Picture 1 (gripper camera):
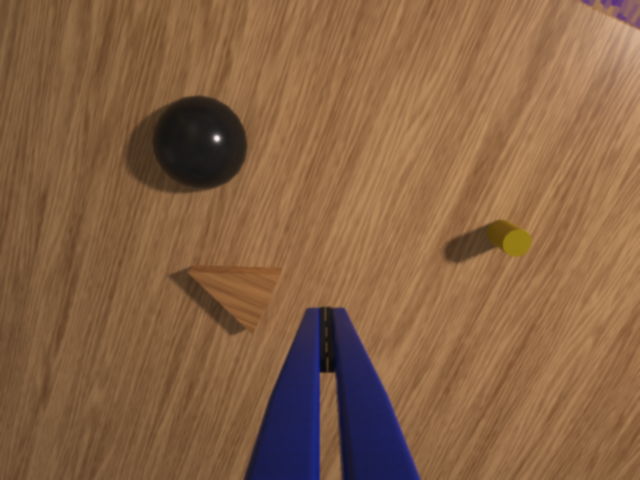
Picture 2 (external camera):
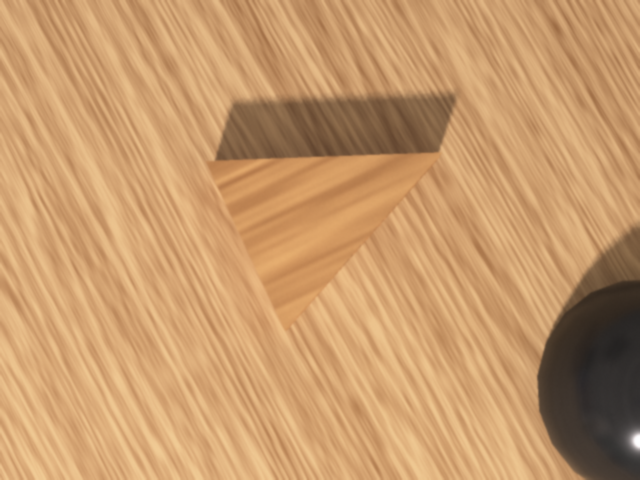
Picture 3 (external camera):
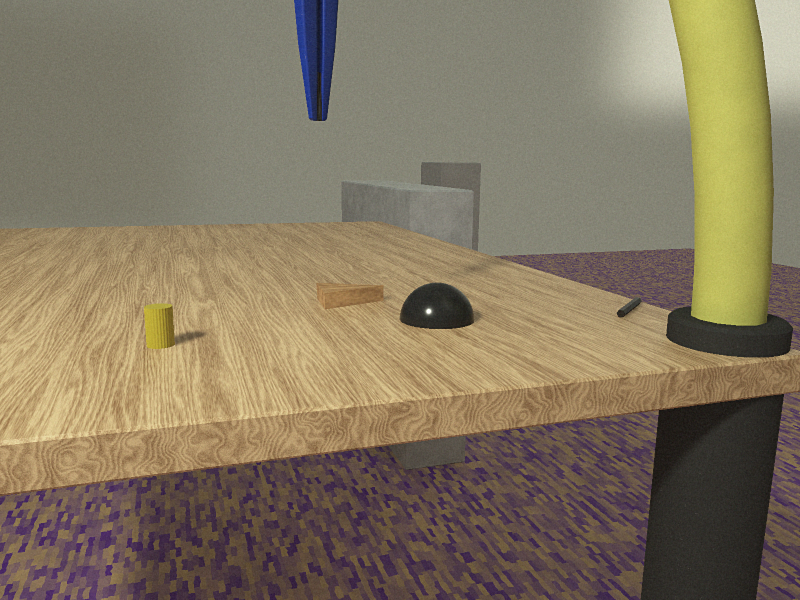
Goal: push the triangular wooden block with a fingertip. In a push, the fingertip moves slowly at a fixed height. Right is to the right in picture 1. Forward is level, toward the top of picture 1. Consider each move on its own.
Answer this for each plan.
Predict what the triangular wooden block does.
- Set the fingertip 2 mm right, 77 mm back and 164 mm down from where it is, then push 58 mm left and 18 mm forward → It slides along with almost no turn.
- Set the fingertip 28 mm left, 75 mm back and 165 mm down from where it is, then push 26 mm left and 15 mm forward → It slides along with almost no turn.
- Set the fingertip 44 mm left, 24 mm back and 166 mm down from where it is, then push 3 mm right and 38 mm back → It slides, and turns clockwise by about 35° (seen from above).
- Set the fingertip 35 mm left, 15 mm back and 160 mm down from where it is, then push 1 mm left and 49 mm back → It slides, and turns clockwise by about 40° (seen from above).
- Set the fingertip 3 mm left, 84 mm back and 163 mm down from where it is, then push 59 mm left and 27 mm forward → It slides along with almost no turn.
